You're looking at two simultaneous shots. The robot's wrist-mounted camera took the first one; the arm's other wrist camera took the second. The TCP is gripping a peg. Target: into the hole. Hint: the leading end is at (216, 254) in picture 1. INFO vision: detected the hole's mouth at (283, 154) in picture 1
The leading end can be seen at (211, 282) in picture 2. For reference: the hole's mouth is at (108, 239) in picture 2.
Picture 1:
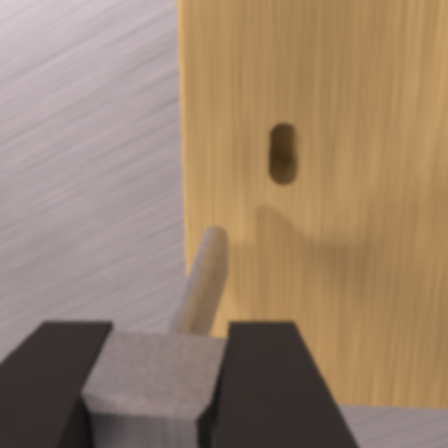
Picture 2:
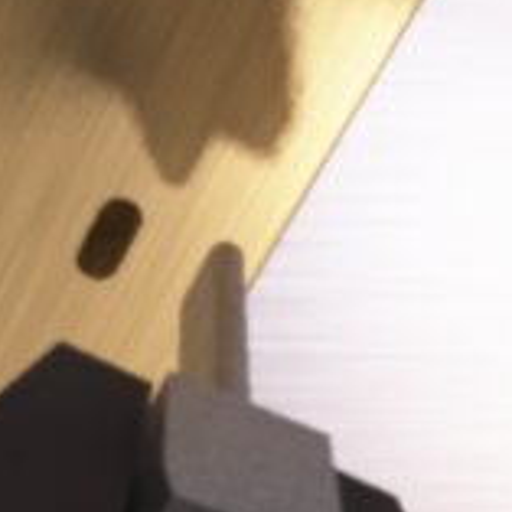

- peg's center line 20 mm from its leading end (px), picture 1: (183, 351)
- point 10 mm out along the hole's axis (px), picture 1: (280, 185)
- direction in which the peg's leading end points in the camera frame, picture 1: [0.09, -0.48, 0.87]
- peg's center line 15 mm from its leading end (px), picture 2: (211, 383)
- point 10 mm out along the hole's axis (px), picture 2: (92, 290)
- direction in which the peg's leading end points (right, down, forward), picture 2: [-0.13, -0.49, 0.86]
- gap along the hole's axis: 14 mm
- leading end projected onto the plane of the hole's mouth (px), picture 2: (221, 209)
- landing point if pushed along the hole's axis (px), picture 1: (227, 204)
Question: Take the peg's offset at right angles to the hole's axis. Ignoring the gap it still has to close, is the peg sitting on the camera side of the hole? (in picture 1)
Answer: No
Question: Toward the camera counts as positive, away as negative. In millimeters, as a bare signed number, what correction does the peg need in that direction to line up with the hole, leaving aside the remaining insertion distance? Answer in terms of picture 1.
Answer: 8
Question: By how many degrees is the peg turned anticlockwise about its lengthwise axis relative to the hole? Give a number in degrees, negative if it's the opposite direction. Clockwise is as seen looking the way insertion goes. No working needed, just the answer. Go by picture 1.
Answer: 1
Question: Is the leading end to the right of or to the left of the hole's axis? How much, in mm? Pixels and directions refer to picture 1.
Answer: 6 mm left
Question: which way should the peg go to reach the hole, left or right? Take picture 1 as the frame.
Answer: right
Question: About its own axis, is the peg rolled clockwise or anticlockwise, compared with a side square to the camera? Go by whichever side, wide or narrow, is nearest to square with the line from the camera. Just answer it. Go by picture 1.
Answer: anticlockwise
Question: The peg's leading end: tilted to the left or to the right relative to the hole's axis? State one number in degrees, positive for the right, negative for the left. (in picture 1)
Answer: 3
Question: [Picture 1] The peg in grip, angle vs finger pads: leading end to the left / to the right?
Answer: right
